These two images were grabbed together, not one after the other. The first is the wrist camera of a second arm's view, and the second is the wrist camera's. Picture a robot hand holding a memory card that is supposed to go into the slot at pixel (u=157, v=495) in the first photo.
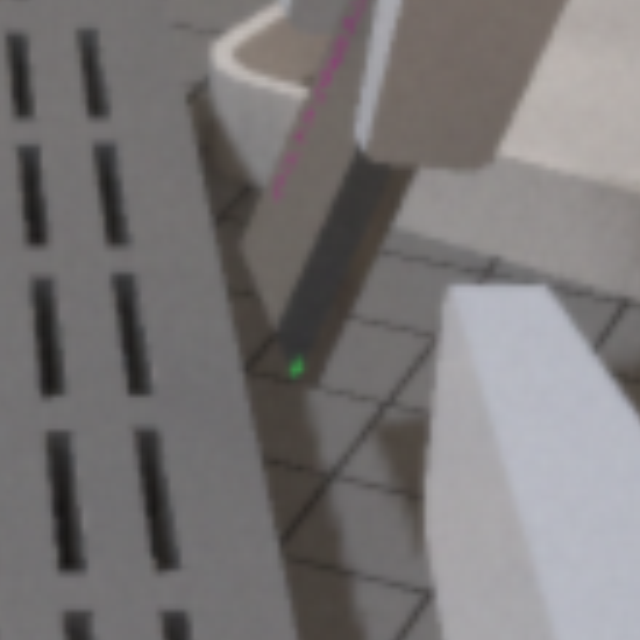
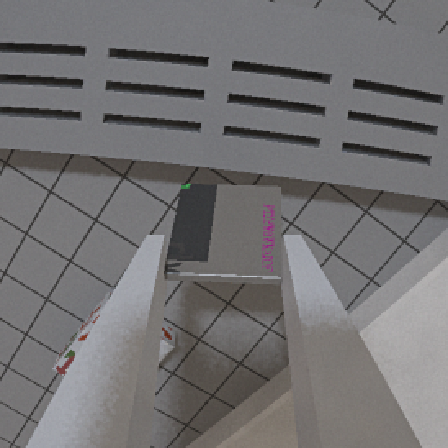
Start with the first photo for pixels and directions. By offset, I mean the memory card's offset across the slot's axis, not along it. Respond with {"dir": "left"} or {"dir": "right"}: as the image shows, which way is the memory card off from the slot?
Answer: {"dir": "right"}
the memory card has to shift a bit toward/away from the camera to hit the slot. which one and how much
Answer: toward, 22.6 mm
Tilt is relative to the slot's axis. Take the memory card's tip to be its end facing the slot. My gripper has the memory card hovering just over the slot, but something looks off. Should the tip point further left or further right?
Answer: Further right.
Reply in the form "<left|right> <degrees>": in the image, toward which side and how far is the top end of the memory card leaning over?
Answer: right 18.9
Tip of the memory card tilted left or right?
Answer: Left
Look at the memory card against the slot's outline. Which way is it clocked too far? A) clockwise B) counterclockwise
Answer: B
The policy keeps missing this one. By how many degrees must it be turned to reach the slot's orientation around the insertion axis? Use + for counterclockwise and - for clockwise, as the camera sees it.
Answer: -7.1°
